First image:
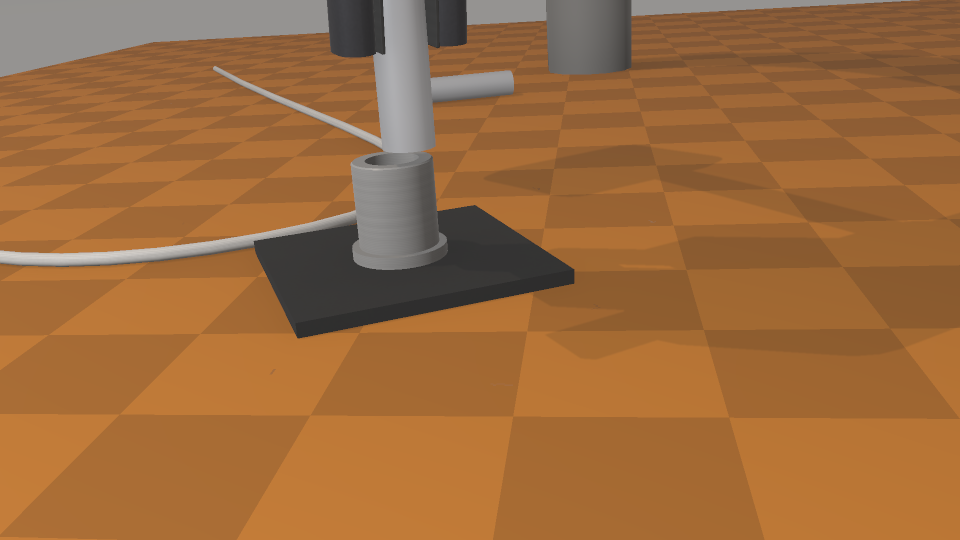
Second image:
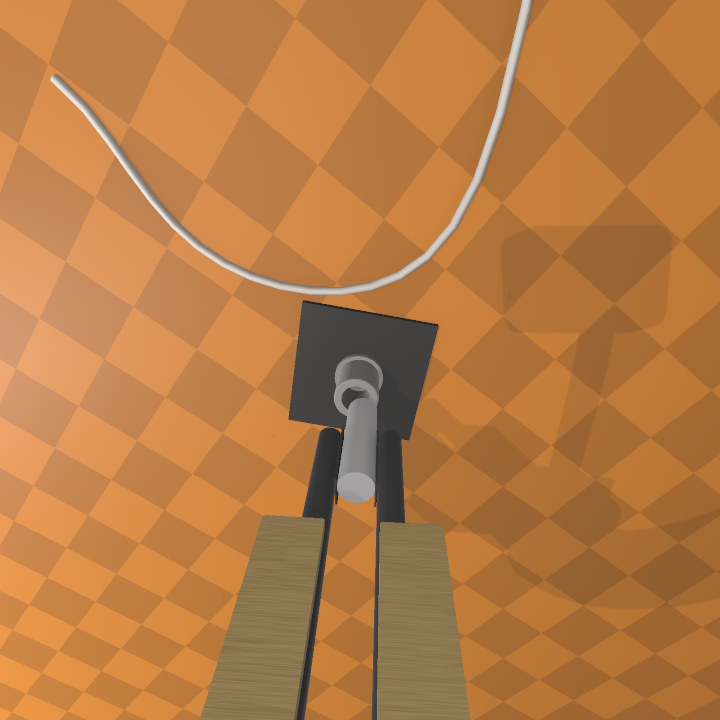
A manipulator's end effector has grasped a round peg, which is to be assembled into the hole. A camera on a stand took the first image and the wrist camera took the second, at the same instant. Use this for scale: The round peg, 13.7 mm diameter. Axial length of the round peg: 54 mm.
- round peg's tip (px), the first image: (409, 147)
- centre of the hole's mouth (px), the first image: (391, 158)
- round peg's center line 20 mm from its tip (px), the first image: (402, 67)
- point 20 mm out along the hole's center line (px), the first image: (384, 81)
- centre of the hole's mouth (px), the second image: (356, 399)
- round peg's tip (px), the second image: (362, 410)
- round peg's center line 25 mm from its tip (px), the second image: (360, 441)
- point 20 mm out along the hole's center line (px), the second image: (353, 421)
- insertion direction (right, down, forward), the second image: [0.05, -0.40, 0.92]
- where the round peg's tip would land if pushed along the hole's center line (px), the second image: (363, 407)
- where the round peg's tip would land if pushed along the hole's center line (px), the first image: (410, 159)
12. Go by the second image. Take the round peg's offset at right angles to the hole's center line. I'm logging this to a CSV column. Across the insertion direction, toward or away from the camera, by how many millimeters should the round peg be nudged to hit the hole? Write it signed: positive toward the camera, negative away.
3.9
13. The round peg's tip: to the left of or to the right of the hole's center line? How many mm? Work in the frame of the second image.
3.6 mm right
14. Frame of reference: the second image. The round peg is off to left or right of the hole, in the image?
Right
